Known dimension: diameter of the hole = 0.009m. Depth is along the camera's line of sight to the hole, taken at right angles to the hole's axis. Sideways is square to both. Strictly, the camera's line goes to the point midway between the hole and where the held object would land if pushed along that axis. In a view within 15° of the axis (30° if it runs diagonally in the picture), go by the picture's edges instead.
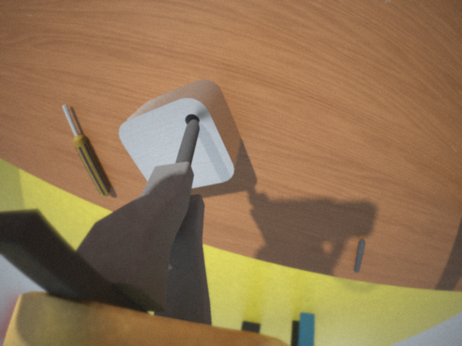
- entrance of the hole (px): (192,121)
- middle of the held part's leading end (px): (194,123)
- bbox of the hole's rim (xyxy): [185, 114, 199, 127]
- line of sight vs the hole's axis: 32°
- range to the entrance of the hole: 14.1 cm
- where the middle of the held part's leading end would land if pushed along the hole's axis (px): (196,119)
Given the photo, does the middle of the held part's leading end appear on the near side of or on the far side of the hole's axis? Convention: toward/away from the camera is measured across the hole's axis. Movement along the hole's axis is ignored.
near side
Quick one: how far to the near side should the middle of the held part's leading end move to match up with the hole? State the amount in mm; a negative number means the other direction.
-2
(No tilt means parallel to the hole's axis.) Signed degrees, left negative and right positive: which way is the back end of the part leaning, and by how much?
+11°
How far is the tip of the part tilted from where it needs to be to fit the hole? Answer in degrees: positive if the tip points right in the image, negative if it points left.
-11°
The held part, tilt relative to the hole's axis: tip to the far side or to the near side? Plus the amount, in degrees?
near side, 6°
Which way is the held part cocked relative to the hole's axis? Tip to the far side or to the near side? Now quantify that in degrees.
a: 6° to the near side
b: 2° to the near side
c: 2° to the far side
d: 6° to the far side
a
